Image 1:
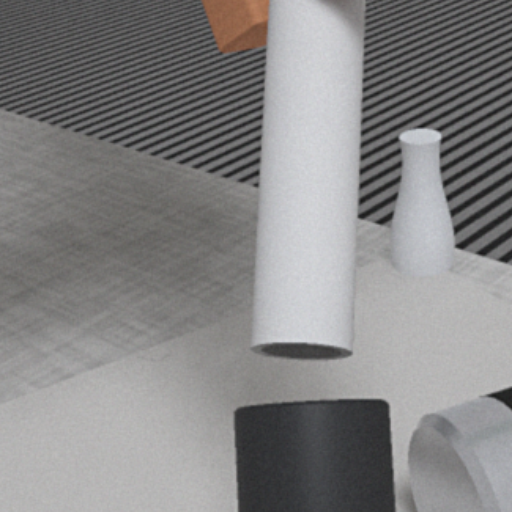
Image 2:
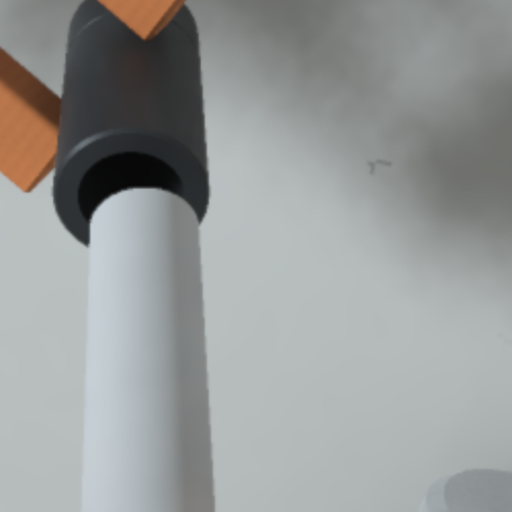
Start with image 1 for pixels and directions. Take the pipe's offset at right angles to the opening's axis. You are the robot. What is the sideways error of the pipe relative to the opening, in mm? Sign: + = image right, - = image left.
-0.7 mm
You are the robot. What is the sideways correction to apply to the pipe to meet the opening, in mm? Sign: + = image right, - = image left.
+0.7 mm
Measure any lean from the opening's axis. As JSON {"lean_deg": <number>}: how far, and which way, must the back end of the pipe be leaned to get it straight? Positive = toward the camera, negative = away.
{"lean_deg": 4}
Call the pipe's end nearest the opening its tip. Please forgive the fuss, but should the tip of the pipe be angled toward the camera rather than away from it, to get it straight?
No
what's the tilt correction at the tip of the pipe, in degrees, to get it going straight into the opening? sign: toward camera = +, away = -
-4°
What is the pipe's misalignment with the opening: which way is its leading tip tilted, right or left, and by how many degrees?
Left, 5 degrees
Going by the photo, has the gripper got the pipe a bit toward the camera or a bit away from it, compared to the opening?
A bit away from the camera, 1.2 mm.
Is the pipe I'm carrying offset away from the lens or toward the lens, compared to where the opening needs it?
It's offset away from the lens.
